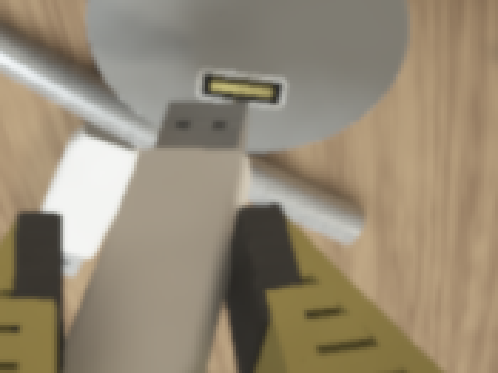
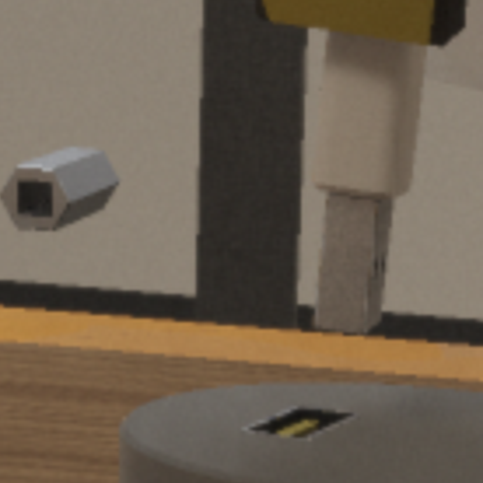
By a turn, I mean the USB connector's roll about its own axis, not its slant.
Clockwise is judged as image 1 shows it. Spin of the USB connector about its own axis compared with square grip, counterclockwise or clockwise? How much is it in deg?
counterclockwise, 13°
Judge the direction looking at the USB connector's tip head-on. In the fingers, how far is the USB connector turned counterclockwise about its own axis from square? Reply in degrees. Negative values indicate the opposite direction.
-13
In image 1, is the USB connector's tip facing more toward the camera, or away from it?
away
